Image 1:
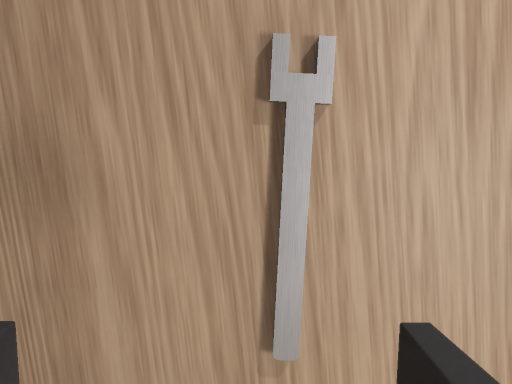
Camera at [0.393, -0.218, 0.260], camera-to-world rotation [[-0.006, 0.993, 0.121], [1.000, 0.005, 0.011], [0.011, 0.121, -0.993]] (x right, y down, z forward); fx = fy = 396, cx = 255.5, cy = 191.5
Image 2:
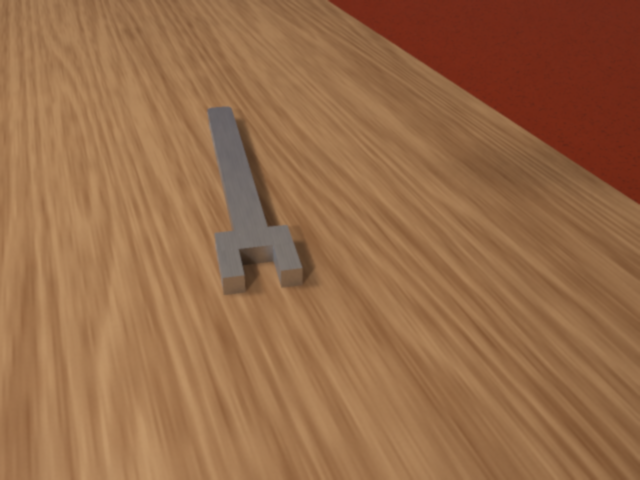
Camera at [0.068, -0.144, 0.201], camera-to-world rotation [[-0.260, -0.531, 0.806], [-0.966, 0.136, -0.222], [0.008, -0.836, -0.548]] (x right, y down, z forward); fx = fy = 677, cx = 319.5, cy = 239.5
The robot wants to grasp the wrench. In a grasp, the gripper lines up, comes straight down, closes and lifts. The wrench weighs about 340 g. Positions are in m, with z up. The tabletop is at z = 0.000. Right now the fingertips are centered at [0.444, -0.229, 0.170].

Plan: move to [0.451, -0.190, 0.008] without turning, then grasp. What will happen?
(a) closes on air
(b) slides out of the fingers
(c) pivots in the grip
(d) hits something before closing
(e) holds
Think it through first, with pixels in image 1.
Open fingertips: [223, 233] and [364, 234]
Their height above the table: 0.008 m
Way in: clear.
The fingers overlap it by 0.003 m from their tips.
Width at the pads: 0.017 m
Once gripped, the pads press on it head-on.
Weight: about 340 g
Center of mass: [294, 189], 0.029 m horizontally from the middle of where it's gripped
The pads can hold that.
Answer: e

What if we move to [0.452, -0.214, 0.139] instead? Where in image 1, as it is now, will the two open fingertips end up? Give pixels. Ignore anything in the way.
[120, 328] and [405, 329]

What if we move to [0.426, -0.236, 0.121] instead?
[71, 235] and [329, 237]
